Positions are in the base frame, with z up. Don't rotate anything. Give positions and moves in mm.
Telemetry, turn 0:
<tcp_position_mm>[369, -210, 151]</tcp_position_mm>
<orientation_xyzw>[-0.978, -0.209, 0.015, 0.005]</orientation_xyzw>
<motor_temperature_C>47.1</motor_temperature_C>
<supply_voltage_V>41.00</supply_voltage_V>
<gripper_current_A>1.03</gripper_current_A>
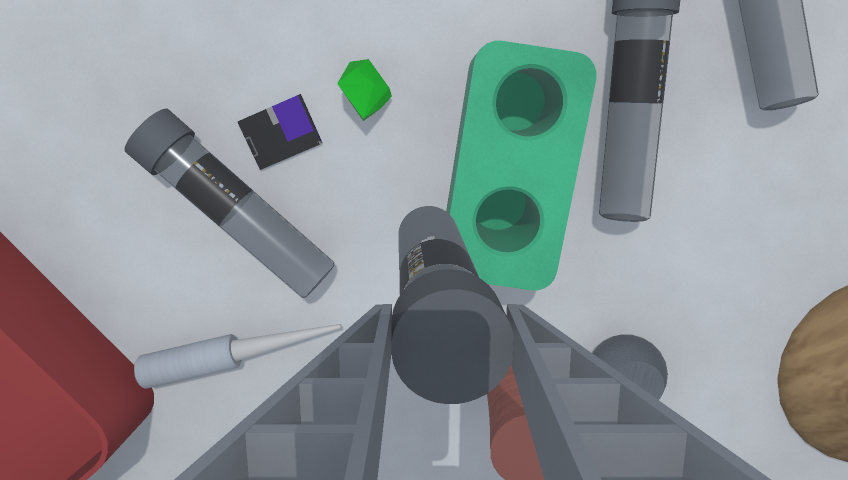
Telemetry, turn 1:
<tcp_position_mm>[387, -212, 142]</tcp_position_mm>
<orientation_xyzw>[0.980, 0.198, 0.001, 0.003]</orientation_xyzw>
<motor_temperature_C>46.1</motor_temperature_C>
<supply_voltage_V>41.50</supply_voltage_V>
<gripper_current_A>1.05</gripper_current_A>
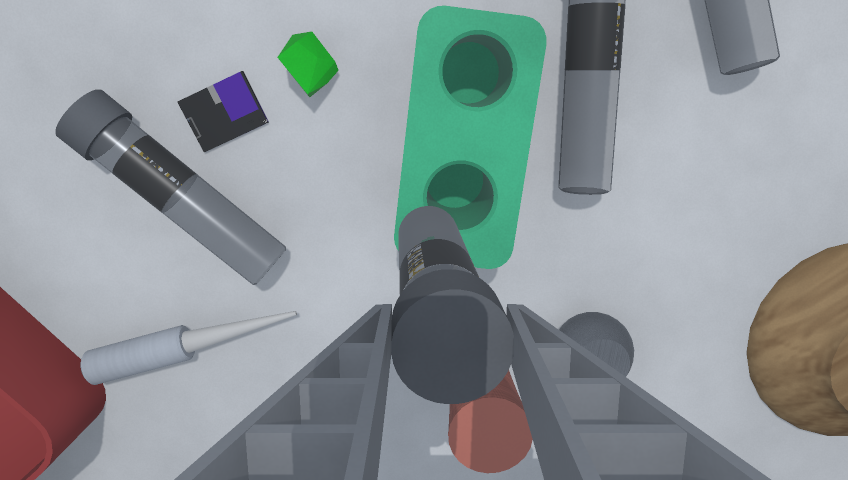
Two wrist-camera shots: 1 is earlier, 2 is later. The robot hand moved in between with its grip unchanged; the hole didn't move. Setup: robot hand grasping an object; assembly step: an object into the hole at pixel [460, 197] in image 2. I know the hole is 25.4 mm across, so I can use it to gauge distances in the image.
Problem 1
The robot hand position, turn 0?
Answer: [369, -210, 151]
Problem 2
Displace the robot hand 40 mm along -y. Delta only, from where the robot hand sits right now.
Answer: [0, -40, 0]
